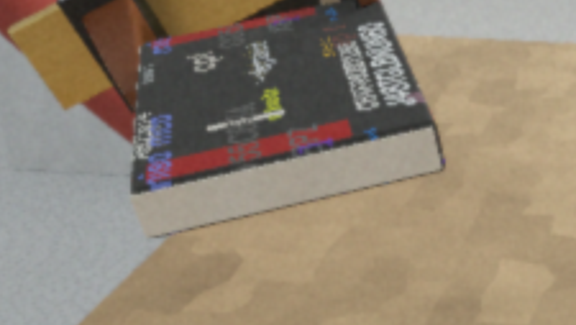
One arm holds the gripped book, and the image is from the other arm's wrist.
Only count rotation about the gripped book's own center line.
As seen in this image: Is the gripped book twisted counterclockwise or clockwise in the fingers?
Clockwise
